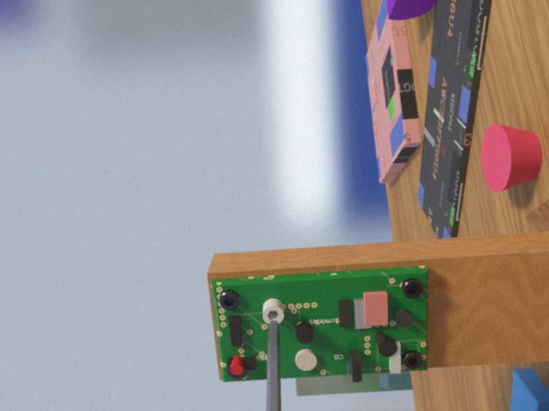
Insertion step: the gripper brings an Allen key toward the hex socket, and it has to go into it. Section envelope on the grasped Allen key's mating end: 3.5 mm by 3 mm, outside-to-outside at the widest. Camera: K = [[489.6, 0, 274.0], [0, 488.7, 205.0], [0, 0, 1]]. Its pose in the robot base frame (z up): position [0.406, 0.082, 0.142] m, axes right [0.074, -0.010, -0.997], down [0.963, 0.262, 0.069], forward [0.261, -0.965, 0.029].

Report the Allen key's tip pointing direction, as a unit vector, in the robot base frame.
[0.02, -1.00, 0.01]

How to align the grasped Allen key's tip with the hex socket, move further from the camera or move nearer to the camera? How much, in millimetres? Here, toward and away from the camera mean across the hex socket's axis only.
0.7 mm nearer

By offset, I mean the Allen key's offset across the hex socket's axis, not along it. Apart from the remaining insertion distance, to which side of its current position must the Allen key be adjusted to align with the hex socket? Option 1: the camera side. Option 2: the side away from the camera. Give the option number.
1

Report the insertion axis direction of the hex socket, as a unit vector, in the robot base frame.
[0.00, -1.00, 0.00]

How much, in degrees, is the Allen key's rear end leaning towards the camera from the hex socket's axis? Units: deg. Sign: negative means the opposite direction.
1

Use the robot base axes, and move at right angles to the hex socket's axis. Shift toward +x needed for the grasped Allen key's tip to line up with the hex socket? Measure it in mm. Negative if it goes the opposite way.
-0.7

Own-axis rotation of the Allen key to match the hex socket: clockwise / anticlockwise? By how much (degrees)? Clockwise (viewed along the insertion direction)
4° anticlockwise

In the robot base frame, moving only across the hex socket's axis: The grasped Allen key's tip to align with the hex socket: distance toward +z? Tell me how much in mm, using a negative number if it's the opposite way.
0.2
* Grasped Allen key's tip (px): (273, 324)
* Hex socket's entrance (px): (273, 315)
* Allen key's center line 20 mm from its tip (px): (273, 360)
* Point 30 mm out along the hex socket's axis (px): (271, 372)
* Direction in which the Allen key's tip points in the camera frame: [0.00, -0.24, 0.97]
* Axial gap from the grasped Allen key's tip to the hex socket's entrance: 4.4 mm
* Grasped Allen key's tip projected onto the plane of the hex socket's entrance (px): (274, 317)
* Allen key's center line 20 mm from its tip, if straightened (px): (273, 362)
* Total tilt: 1°
